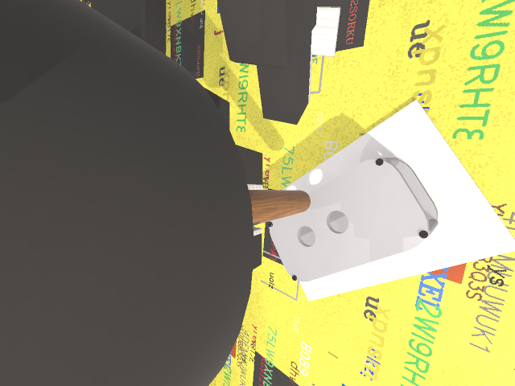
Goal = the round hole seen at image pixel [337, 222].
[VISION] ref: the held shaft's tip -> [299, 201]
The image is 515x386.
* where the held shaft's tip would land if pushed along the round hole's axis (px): [309, 199]
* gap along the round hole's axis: 13.5 mm
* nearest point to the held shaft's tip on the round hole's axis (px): [327, 226]
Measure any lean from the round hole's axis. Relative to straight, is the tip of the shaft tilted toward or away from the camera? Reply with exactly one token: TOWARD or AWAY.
AWAY
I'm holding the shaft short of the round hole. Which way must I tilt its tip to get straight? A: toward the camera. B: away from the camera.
A
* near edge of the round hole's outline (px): [347, 219]
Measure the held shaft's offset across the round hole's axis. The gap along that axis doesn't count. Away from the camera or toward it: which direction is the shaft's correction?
Toward the camera.
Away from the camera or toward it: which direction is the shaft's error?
Away from the camera.
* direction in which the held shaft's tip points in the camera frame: [0.44, -0.01, 0.90]
